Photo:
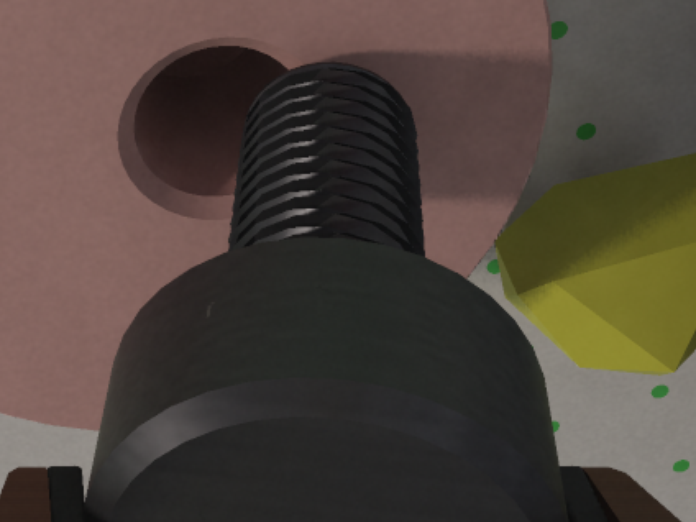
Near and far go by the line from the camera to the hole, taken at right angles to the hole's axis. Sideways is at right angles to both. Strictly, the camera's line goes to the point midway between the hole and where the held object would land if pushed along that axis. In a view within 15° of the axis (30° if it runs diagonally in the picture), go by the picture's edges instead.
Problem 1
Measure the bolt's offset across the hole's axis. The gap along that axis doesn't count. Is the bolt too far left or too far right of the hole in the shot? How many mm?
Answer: Right, 9.1 mm

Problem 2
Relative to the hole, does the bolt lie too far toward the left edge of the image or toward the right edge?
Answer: It lies too far toward the right edge.

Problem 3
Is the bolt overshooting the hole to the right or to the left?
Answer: right

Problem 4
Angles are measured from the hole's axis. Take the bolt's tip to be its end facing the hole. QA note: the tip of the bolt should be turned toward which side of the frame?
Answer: Left

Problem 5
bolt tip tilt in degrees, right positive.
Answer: 11.6

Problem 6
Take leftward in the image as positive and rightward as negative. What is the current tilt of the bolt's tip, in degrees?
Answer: -11.6°
